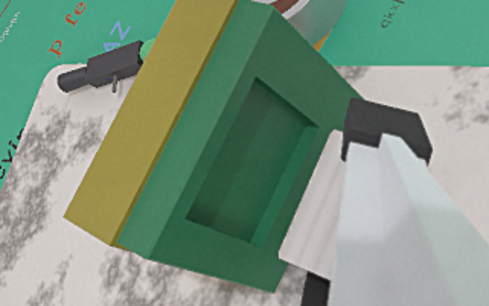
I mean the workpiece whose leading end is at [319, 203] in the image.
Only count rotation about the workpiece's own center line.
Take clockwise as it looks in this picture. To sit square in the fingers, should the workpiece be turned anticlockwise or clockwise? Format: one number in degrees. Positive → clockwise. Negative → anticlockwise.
-29
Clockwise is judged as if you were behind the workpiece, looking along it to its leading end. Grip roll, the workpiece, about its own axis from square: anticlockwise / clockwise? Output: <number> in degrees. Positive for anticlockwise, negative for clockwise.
-29
